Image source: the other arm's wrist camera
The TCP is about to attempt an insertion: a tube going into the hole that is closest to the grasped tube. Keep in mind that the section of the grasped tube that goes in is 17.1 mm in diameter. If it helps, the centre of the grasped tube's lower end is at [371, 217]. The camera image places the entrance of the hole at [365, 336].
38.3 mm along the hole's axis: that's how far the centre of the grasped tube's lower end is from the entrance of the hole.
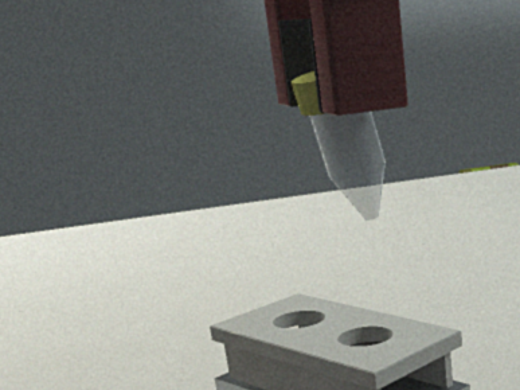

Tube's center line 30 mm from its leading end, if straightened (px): [361, 116]
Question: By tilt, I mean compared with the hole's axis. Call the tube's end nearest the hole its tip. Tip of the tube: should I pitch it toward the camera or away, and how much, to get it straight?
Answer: Toward, 4.2°
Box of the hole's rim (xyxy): [337, 326, 393, 346]
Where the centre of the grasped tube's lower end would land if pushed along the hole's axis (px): [384, 335]
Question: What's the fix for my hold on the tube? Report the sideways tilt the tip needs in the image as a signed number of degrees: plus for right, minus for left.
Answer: -10.4°
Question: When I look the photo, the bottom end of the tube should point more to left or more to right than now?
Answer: left
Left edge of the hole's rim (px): [337, 339]
